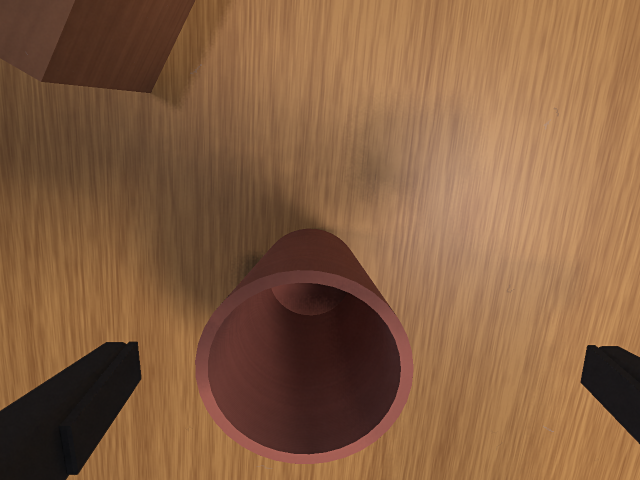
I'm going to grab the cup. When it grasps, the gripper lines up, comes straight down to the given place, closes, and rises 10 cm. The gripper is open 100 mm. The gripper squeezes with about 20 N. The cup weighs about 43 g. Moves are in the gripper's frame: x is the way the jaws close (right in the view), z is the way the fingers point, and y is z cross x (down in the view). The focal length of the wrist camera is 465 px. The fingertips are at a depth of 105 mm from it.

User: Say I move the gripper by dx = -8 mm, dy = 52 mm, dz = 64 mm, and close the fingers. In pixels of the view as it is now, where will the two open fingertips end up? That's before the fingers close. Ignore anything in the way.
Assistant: (192, 393) and (450, 395)

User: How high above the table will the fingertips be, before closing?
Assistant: 38 mm

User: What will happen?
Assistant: It slips out as the fingers close.
